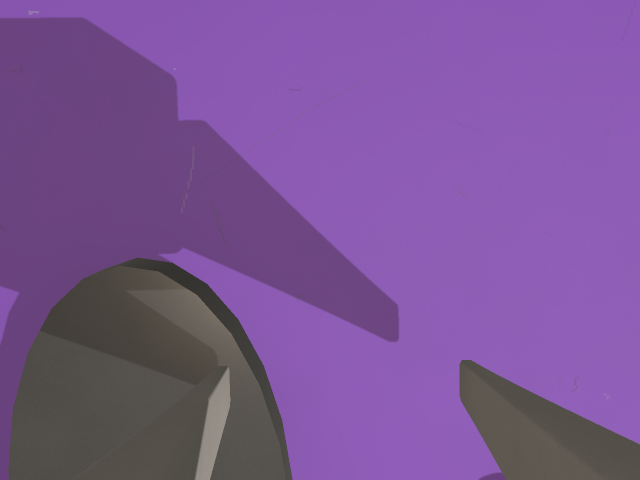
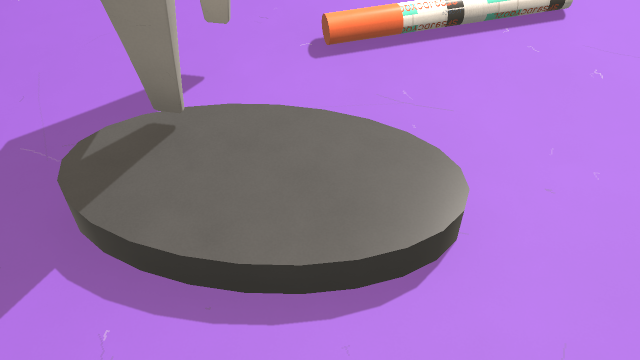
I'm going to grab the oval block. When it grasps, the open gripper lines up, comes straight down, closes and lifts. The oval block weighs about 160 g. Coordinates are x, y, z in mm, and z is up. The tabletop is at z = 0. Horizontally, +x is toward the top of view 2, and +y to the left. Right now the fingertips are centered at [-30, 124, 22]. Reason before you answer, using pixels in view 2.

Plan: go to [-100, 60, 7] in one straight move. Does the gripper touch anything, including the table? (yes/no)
Path of the gripper's tip: [195, 62] to [341, 200]
Height above the table: 22 mm to 7 mm
After 34 mm, a finger hits the oval block at [209, 159].
Answer: yes
